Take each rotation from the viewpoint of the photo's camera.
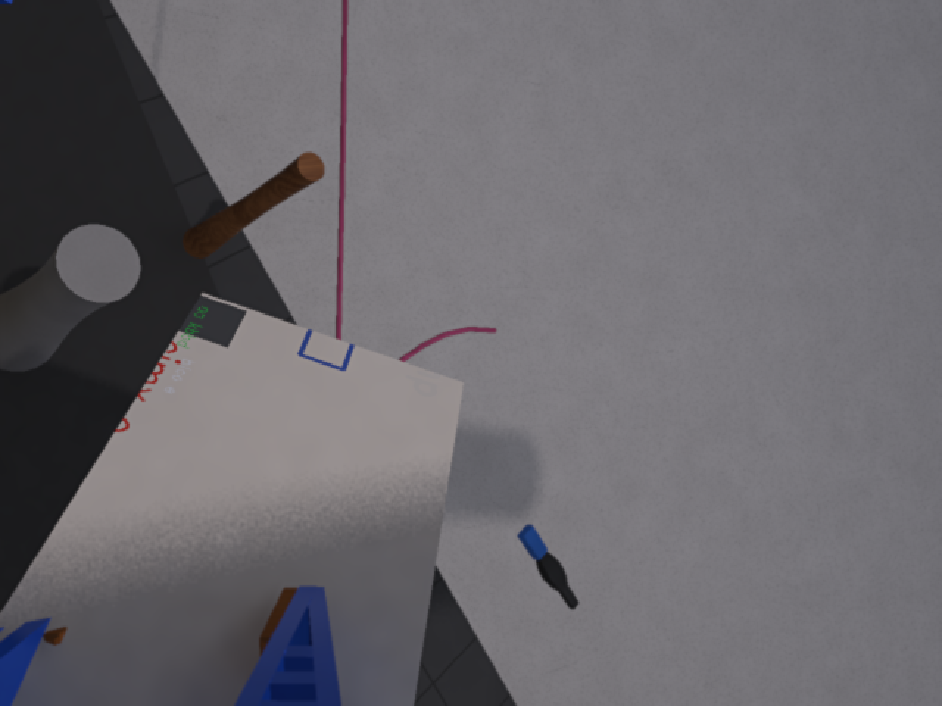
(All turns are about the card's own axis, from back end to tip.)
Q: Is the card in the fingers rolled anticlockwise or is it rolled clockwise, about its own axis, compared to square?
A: clockwise
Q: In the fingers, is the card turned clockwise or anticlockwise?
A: clockwise
